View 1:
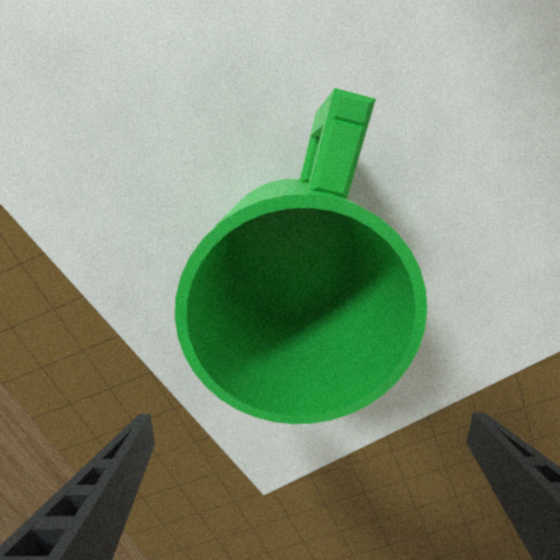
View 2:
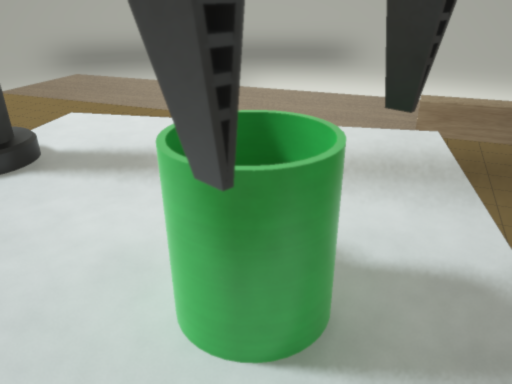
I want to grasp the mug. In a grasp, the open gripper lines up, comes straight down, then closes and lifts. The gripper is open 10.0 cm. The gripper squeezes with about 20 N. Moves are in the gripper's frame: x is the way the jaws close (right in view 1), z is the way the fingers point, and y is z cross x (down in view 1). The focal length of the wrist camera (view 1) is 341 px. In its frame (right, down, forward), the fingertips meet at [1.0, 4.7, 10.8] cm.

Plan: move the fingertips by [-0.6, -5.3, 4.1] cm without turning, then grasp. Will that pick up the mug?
Yes.

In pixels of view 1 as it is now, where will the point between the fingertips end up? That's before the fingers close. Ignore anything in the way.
[289, 236]

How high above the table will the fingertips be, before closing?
5.0 cm

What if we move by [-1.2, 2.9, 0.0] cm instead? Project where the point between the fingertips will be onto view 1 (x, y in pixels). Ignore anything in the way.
[273, 495]

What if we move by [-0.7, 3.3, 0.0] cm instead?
[288, 504]

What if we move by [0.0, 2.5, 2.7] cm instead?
[303, 428]

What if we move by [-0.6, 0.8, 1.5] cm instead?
[291, 415]
